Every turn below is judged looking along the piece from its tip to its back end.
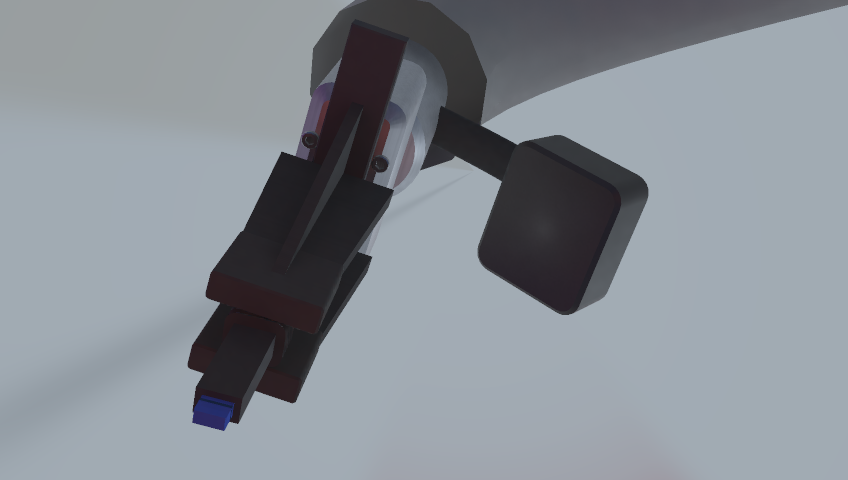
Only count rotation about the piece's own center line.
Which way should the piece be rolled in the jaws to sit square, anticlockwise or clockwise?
clockwise
